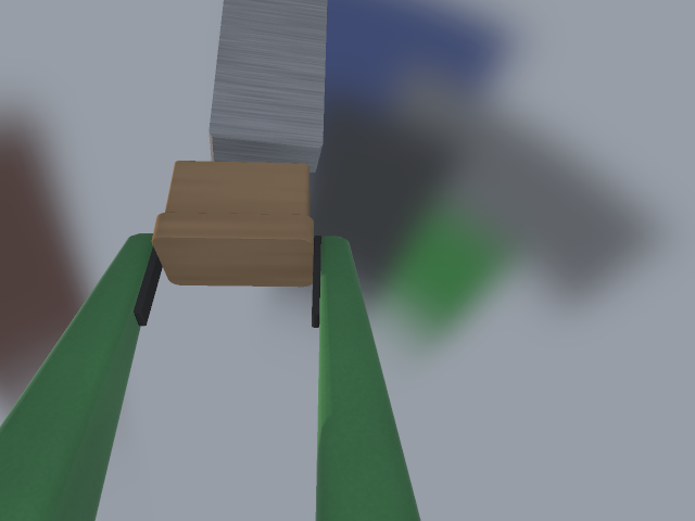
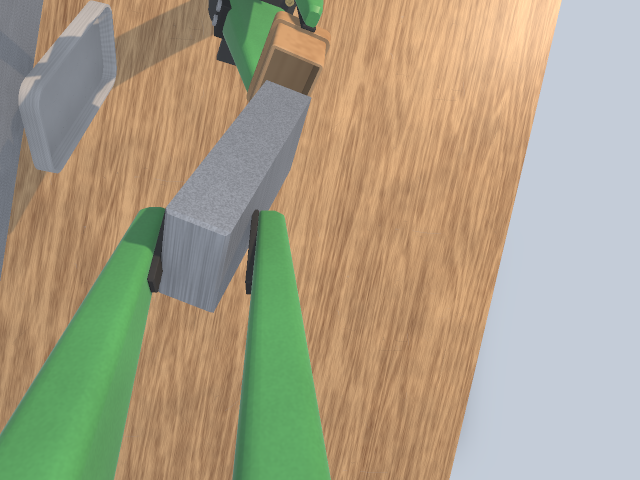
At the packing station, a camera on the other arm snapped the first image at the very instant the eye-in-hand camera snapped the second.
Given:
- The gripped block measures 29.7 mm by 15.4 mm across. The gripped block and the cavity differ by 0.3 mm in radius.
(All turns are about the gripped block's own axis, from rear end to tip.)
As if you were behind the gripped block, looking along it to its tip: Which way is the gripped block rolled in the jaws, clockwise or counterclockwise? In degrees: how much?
clockwise, 13°
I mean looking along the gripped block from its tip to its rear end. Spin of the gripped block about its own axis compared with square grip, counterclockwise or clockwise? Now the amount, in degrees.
counterclockwise, 13°
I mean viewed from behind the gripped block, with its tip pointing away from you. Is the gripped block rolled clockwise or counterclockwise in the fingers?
clockwise
